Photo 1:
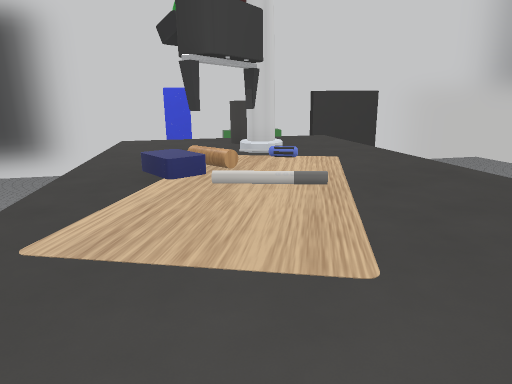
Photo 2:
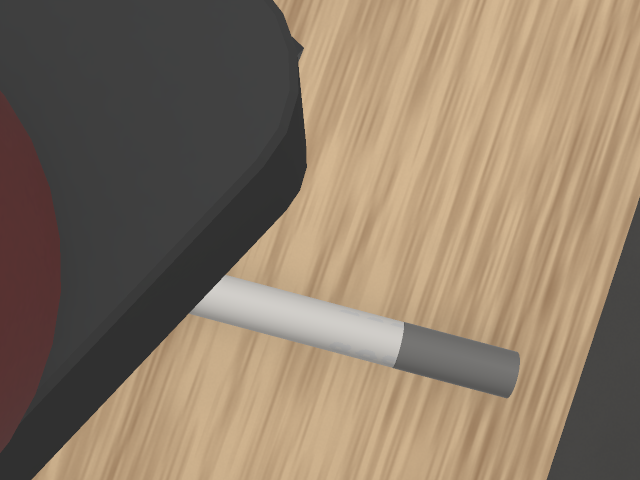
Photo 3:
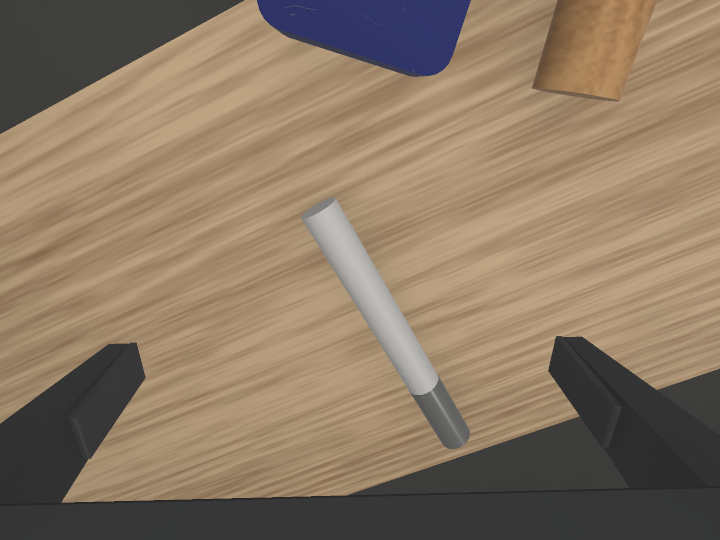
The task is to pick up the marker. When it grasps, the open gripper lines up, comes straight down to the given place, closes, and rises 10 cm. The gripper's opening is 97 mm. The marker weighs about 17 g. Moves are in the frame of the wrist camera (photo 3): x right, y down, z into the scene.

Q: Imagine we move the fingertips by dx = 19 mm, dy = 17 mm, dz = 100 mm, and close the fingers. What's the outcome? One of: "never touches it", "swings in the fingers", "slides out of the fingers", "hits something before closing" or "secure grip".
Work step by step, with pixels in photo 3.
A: Open fingertips: (291, 350) and (495, 347)
Their height above the table: 6 mm
Way in: clear.
The fingers overlap it by 10 mm from their tips.
Width at the pads: 21 mm
Once gripped, the pads press on it head-on.
Weight: about 17 g
Center of mass: (396, 337), 9 mm horizontally from the middle of where it's gripped
The pads can hold that.
Answer: secure grip

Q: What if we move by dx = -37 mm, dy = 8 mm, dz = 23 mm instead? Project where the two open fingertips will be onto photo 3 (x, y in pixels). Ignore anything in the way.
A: (55, 372) and (390, 366)

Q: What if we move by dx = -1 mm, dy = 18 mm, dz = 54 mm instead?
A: (217, 376) and (483, 372)

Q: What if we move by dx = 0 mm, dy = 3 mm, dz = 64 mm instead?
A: (228, 331) and (476, 328)
